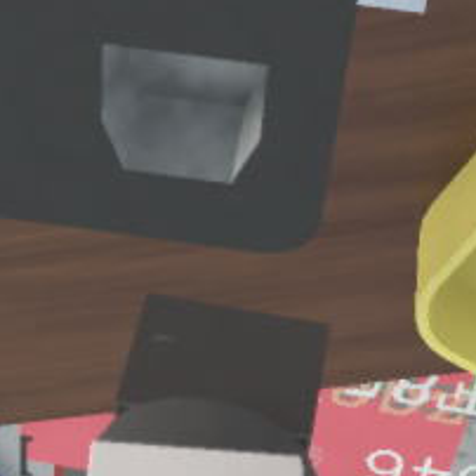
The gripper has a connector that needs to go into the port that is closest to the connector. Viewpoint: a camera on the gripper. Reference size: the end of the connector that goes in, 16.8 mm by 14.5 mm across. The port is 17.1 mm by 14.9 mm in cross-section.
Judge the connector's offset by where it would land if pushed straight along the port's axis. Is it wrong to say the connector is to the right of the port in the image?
No

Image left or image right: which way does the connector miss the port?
Image right

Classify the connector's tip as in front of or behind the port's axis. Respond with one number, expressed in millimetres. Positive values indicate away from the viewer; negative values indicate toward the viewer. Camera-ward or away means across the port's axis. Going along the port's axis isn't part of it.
3

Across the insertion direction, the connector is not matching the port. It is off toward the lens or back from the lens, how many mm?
Back from the lens, 3 mm.

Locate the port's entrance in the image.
[181, 117]

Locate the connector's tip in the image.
[231, 365]

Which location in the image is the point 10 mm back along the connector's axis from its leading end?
[213, 440]

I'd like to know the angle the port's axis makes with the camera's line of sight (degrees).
34.3 degrees

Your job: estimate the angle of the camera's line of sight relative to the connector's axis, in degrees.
42.9 degrees

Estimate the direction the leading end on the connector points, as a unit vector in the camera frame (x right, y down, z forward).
[0.17, -0.76, 0.63]

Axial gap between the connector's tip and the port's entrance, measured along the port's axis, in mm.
33 mm

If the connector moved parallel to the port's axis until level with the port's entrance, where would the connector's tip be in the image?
[266, 157]

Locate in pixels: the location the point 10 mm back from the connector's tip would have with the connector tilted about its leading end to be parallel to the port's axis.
[218, 441]
